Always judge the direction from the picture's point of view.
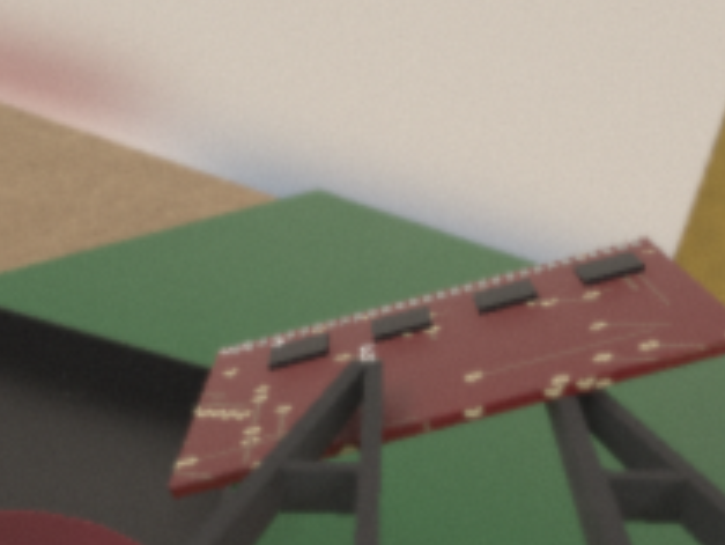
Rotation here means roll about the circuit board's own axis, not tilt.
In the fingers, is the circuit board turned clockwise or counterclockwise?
counterclockwise
